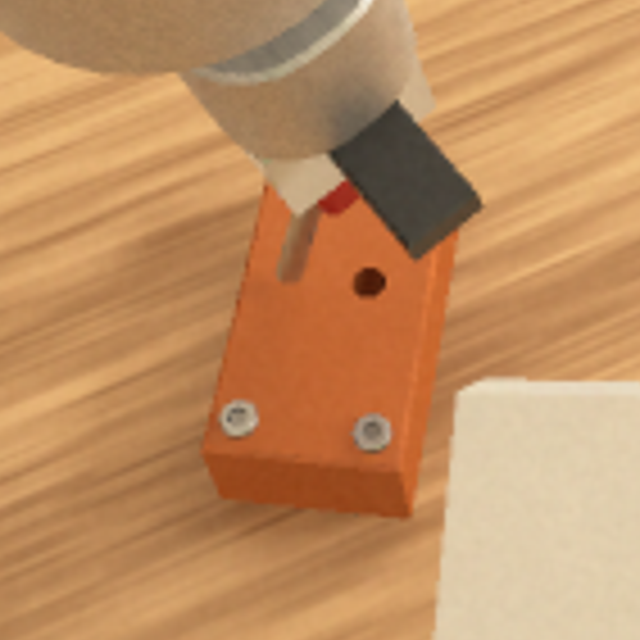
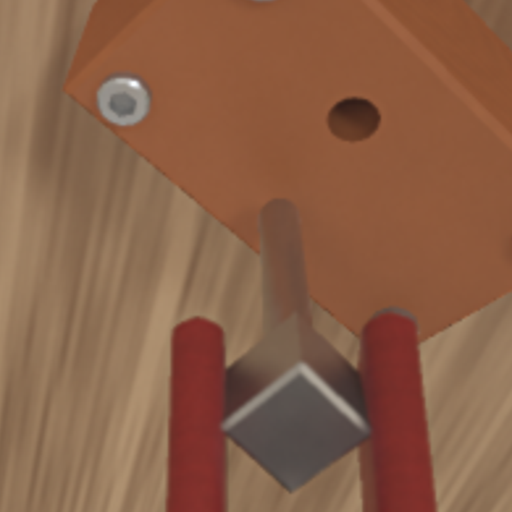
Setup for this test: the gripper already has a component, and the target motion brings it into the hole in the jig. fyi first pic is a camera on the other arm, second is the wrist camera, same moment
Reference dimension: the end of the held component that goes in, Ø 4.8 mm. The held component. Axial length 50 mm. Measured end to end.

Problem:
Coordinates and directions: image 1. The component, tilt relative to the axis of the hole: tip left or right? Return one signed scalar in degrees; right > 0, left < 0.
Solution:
-17.0
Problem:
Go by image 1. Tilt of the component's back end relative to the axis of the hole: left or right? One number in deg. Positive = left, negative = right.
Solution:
-17.0
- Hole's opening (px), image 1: (368, 282)
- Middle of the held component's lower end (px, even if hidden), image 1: (289, 274)
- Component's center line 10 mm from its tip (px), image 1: (298, 242)
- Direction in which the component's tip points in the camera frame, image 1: [-0.25, 0.66, 0.70]
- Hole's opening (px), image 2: (353, 119)
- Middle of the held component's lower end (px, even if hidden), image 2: (278, 215)
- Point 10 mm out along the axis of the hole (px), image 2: (350, 171)
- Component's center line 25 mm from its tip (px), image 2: (286, 304)
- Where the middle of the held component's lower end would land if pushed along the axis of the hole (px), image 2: (281, 193)
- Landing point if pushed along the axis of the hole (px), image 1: (292, 286)
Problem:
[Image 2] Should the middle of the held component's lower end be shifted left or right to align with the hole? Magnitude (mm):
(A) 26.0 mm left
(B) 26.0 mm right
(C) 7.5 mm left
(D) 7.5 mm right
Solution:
D
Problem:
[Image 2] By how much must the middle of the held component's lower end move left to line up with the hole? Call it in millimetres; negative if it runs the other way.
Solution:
-7.5
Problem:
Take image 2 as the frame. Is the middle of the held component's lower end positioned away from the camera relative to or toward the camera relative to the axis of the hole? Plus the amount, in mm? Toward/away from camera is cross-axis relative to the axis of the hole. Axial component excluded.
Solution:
10.9 mm away
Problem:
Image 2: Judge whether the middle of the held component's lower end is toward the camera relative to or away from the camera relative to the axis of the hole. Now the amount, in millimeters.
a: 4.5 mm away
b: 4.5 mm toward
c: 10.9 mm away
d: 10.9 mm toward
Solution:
c
